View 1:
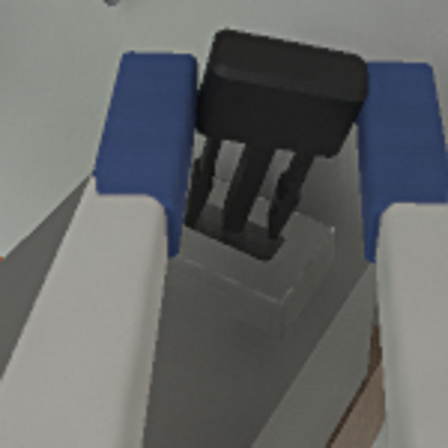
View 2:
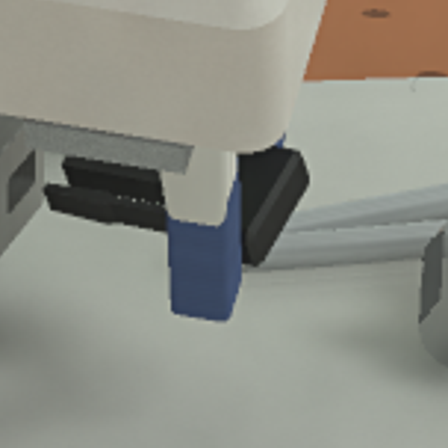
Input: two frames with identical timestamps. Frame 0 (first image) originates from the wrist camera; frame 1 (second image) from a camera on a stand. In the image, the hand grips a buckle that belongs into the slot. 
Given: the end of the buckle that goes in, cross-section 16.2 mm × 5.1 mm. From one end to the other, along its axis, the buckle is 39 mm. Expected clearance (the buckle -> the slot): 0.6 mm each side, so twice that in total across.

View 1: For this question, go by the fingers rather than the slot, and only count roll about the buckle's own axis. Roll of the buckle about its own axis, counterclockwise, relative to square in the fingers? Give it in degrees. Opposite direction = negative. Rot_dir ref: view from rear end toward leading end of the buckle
-0.8
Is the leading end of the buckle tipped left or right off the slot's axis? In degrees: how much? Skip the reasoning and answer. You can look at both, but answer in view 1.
13.1° left
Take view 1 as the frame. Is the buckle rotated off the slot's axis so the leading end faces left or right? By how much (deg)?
13.1° left
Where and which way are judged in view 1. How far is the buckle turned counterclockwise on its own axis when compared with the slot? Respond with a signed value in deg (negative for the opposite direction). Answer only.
+29.3
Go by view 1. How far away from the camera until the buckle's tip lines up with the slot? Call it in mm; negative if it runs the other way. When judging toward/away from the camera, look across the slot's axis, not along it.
+5
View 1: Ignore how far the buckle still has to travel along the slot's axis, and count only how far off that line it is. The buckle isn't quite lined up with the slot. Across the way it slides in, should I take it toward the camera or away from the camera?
away
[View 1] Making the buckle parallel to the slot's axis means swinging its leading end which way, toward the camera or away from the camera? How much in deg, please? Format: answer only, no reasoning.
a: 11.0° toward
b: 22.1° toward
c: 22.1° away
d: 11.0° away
a
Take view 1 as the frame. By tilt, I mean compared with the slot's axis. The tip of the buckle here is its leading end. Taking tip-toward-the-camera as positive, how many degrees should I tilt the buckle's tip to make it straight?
11.0 degrees
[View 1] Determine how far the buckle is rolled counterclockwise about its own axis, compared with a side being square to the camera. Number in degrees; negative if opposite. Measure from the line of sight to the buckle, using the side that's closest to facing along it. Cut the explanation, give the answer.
+14.2
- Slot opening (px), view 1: [232, 230]
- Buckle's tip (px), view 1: [232, 219]
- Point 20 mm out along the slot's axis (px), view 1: [227, 144]
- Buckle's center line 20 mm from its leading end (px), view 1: [259, 147]
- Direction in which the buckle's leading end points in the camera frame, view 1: [-0.29, 0.57, 0.77]
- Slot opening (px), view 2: [21, 181]
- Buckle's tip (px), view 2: [67, 168]
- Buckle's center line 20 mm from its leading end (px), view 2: [175, 188]
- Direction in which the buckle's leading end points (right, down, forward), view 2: [-0.88, -0.16, 0.45]
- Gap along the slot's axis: 8 mm
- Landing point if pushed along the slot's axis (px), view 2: [17, 163]
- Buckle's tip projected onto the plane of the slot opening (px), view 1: [234, 253]
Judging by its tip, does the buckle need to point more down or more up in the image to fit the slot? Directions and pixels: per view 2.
down
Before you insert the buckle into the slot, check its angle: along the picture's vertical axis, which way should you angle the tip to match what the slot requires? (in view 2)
Down
